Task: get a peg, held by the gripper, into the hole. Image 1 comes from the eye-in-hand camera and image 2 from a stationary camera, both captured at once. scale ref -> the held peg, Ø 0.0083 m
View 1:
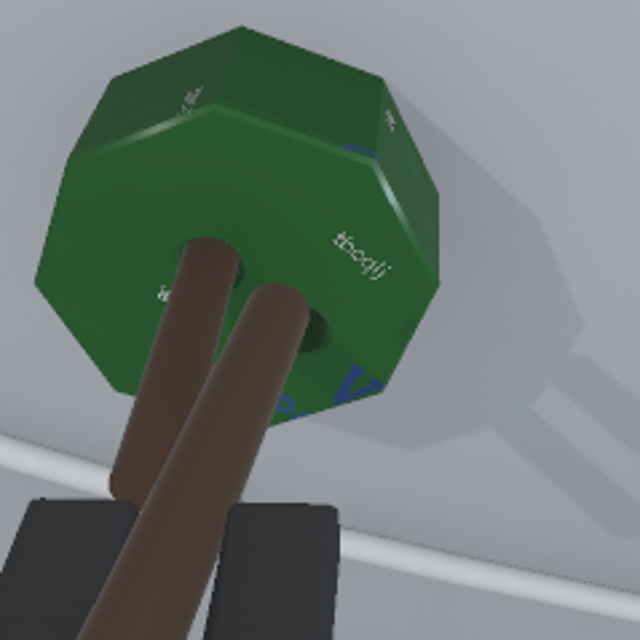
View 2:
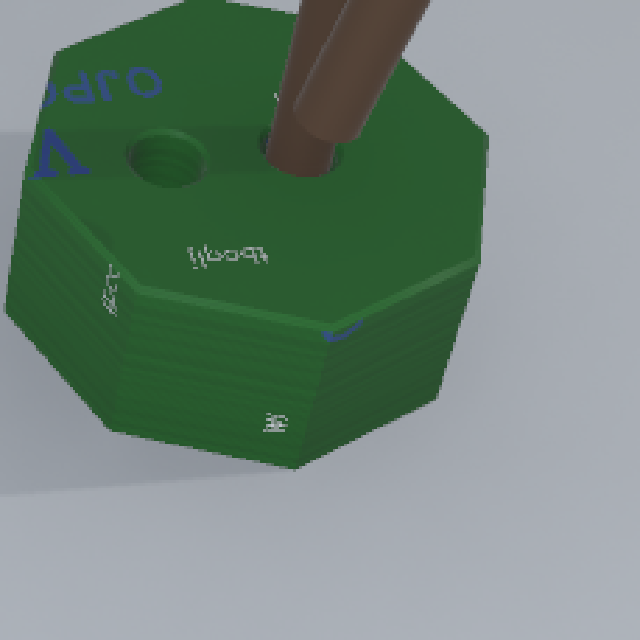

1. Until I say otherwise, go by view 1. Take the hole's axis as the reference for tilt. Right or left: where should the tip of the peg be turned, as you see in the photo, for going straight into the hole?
left
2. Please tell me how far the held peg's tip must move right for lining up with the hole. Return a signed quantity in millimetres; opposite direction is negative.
+3.1
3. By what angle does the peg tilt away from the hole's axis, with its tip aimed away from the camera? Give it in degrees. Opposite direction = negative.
+8
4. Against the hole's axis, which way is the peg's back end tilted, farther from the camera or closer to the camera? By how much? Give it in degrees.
Closer, 8 degrees
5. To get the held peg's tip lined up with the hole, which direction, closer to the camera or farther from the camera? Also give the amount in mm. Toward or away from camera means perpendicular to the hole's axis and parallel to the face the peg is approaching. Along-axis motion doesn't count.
Farther, 18.7 mm
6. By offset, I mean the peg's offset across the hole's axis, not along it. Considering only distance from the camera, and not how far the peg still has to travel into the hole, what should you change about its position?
Move it farther from the camera
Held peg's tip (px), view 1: (278, 311)
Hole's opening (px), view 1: (296, 331)
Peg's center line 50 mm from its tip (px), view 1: (150, 601)
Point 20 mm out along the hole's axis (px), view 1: (281, 427)
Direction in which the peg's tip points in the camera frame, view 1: [0.12, -0.39, 0.91]
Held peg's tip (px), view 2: (327, 117)
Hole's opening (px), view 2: (167, 157)
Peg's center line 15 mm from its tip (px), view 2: (376, 24)
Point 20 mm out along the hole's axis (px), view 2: (191, 36)
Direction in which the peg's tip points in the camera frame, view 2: [-0.24, 0.68, 0.69]
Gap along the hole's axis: 18.5 mm
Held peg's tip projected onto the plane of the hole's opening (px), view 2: (299, 229)
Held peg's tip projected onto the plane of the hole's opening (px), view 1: (293, 228)
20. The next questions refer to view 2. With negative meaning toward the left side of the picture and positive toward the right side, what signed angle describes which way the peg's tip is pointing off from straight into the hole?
-11°
